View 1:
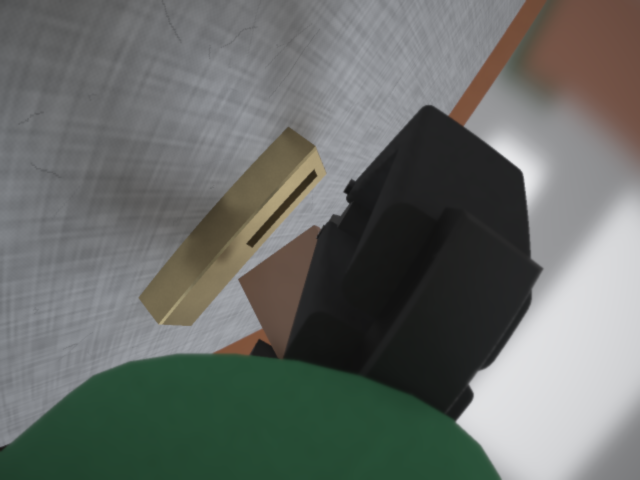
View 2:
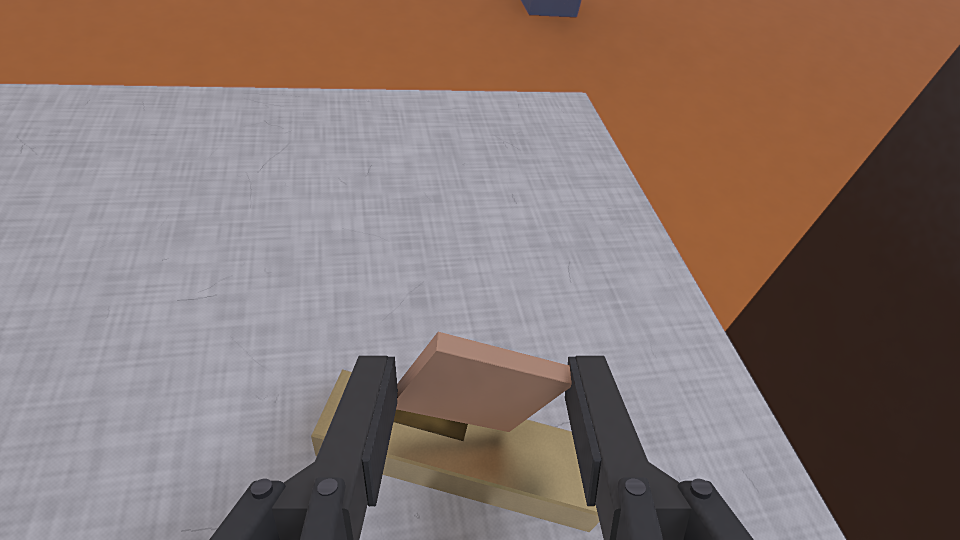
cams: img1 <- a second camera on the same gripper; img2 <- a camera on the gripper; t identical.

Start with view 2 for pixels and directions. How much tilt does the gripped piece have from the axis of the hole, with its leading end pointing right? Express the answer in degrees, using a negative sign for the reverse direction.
-18
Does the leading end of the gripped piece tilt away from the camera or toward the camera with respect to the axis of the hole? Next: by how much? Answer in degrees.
3° away
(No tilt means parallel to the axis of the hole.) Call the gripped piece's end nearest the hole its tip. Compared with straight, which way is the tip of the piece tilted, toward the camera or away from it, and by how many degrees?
Away from the camera, 3°
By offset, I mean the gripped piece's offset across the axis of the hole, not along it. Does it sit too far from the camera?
No.
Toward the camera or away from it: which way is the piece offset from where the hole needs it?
Toward
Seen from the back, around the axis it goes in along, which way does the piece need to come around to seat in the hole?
Clockwise
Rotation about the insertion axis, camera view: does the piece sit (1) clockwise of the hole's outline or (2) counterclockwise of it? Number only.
2
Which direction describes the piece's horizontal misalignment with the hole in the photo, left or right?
Right
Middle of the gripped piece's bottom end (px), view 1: (277, 253)
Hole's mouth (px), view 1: (282, 208)
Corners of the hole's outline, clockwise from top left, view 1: (314, 168), (317, 175), (252, 247), (245, 243)
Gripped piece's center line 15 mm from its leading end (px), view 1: (292, 281)
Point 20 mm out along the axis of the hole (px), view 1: (312, 234)
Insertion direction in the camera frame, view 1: [-0.72, -0.63, 0.29]
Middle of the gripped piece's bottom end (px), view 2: (451, 412)
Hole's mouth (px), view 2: (405, 414)
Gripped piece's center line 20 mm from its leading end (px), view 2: (475, 389)
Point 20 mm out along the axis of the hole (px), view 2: (406, 387)
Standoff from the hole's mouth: 1.38 cm
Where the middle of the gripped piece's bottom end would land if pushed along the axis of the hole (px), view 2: (448, 429)
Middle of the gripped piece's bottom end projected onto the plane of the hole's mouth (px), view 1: (257, 235)
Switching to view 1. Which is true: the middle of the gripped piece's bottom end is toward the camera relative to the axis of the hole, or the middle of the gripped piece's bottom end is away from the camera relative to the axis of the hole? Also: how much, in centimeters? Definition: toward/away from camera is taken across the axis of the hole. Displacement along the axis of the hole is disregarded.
0.13 cm toward
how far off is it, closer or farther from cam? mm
closer, 1.3 mm
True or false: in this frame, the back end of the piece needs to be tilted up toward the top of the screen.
True
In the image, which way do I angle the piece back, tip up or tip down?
Tip down
